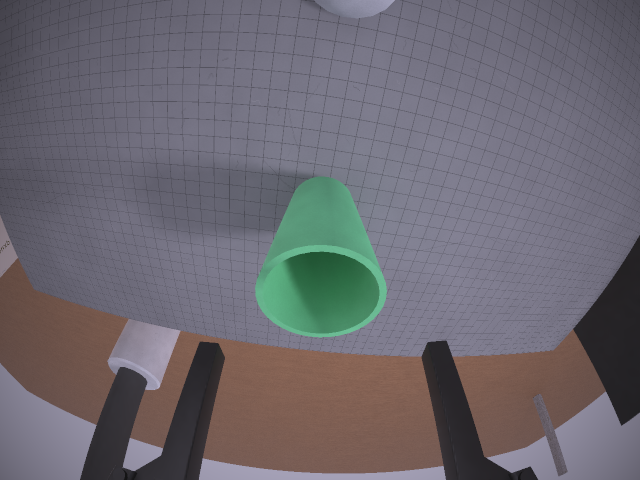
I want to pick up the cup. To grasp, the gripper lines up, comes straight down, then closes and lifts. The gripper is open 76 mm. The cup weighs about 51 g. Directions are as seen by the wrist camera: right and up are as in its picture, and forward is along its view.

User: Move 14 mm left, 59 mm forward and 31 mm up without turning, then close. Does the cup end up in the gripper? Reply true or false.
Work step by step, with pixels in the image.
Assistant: Open fingertips: (228, 260) and (365, 259)
Their height above the table: 67 mm
Way in: a finger hits the cup at (378, 285).
Answer: false

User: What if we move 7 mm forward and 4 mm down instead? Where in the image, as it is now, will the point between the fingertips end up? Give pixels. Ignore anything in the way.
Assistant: (322, 356)

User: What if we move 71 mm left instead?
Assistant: (147, 342)
